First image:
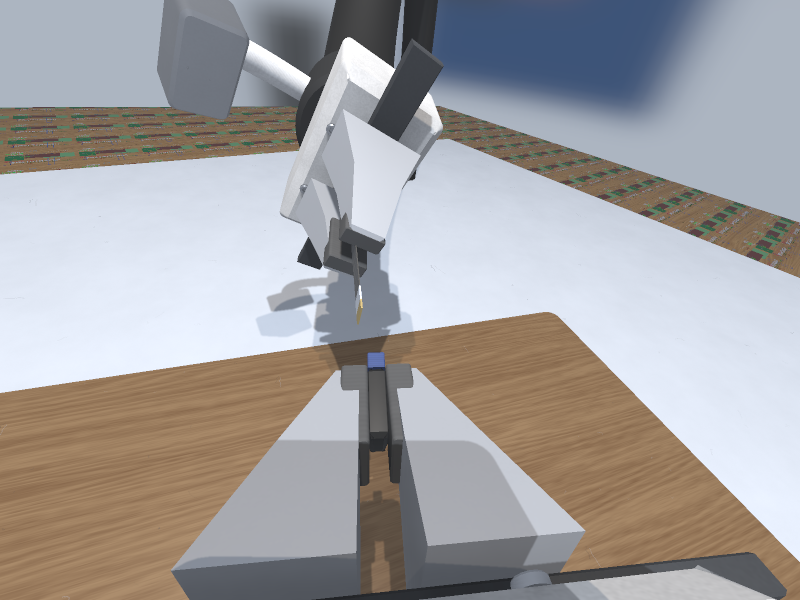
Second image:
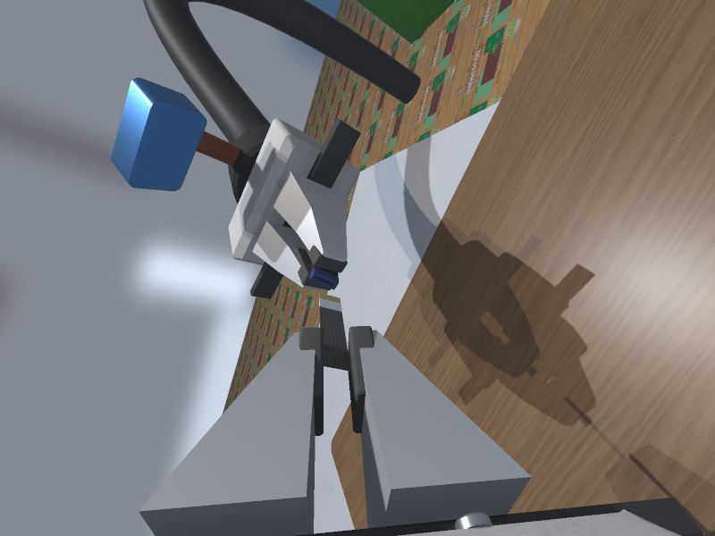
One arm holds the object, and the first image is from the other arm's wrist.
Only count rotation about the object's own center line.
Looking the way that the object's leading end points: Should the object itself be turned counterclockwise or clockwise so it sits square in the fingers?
counterclockwise
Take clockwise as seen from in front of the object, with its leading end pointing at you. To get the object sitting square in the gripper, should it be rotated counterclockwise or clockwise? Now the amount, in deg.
clockwise, 19°
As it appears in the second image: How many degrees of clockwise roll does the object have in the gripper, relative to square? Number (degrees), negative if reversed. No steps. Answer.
19
